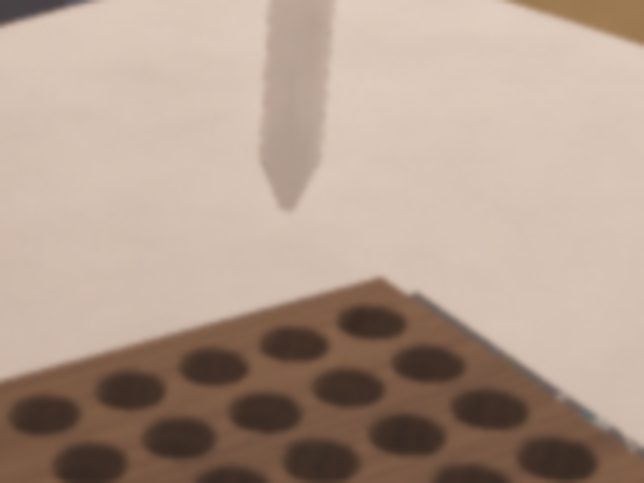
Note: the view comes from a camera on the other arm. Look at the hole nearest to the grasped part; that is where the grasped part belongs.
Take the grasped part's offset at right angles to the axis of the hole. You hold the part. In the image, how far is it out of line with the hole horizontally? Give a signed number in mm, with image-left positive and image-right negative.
-1 mm
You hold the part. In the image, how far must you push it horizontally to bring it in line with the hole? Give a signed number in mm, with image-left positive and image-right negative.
+1 mm
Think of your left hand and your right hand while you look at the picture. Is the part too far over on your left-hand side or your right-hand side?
It's too far over on the right-hand side.
